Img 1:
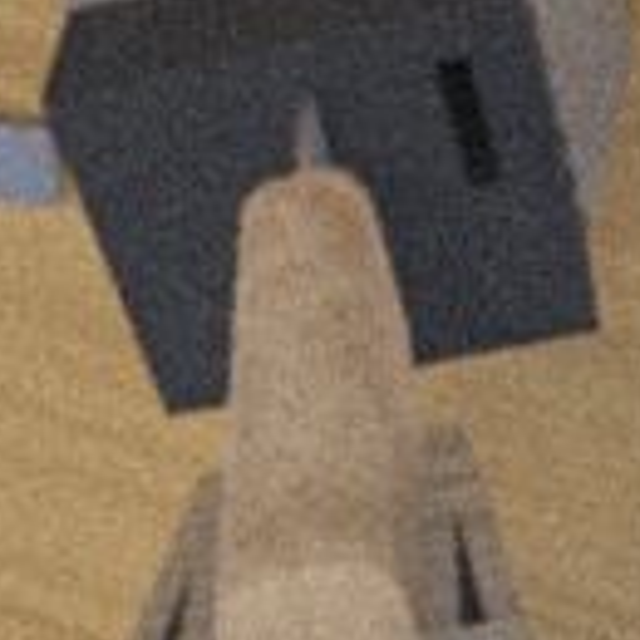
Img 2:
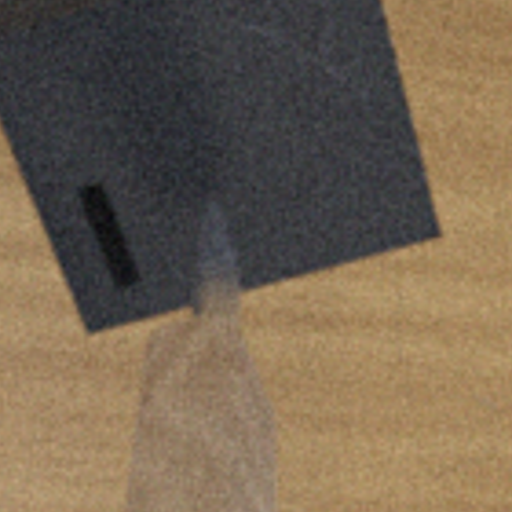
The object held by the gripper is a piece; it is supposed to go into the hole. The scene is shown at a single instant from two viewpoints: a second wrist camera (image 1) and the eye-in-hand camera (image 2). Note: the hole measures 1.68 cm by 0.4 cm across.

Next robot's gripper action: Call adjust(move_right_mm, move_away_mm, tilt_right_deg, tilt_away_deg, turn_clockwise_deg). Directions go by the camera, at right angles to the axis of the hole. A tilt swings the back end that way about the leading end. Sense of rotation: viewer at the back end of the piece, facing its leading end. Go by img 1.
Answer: adjust(16.5, -1.5, -3, 9, 0)
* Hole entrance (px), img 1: [468, 123]
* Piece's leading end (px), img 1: [320, 139]
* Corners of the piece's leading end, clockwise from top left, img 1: [304, 95], [310, 94], [336, 182], [331, 183]
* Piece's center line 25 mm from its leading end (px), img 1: [324, 232]
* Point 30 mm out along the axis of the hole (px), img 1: [479, 278]
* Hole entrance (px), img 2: [109, 237]
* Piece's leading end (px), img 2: [223, 224]
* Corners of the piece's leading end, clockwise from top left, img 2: [209, 194], [213, 192], [237, 254], [233, 255]
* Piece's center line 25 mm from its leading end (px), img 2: [215, 334]
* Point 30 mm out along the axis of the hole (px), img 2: [92, 339]
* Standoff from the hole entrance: 1.0 mm
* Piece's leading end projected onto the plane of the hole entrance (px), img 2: [223, 221]
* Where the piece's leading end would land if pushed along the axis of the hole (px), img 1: [321, 134]
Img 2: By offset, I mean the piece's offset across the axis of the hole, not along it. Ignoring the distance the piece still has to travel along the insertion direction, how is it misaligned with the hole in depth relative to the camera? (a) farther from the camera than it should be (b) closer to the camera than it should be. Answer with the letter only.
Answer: b
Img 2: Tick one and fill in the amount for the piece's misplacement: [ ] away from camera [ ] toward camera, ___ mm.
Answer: Toward camera, 4.0 mm
